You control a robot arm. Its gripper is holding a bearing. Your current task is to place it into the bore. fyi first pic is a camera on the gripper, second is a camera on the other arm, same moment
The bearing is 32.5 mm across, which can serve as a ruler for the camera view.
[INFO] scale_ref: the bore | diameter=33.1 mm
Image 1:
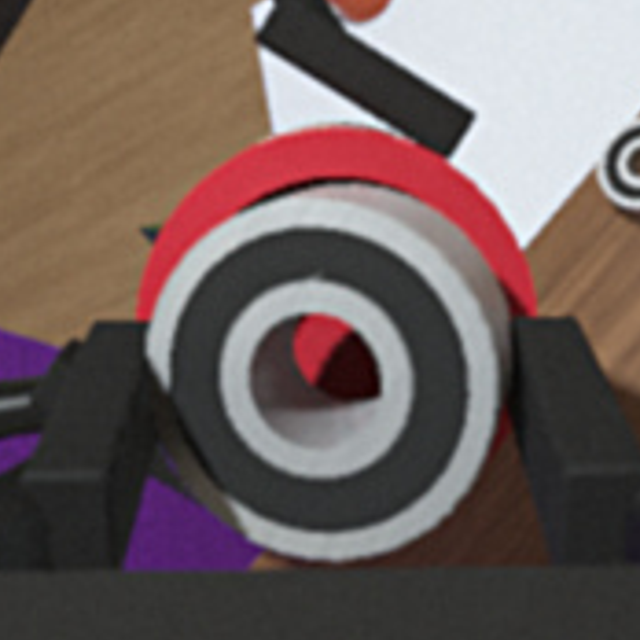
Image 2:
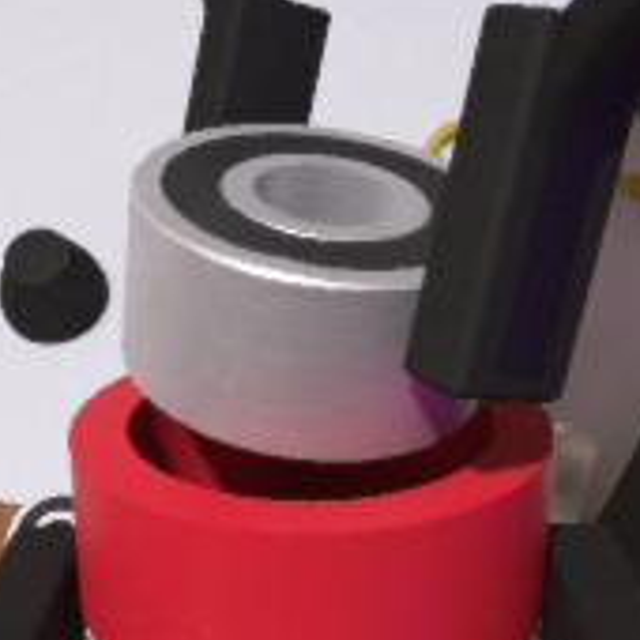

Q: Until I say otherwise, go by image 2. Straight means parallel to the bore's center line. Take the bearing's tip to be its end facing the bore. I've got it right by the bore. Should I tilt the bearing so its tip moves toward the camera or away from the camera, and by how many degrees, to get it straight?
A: Tip toward the camera, 11°
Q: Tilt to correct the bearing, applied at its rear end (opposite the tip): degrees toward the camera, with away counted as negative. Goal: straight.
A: -11°
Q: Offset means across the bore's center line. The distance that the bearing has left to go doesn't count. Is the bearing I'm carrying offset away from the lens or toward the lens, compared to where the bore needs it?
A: It's offset away from the lens.
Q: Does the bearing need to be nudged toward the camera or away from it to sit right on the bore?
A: Toward it
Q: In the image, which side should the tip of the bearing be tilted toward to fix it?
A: Right
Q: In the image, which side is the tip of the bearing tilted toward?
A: Left
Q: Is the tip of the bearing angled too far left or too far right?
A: Too far left
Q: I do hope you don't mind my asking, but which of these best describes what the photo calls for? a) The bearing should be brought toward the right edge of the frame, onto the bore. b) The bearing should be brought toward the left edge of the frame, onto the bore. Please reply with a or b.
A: a
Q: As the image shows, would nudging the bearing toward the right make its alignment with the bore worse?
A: No
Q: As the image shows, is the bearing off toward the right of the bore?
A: No
